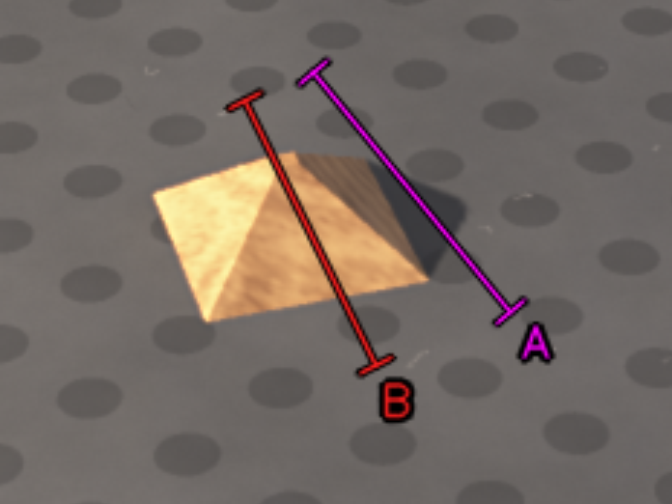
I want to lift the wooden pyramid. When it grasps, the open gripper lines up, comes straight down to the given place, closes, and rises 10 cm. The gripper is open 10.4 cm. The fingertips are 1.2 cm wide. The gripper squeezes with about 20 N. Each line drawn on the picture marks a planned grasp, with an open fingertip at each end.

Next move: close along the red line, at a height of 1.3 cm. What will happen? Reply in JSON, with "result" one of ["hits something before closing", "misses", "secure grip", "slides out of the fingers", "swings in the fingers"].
{"result": "slides out of the fingers"}
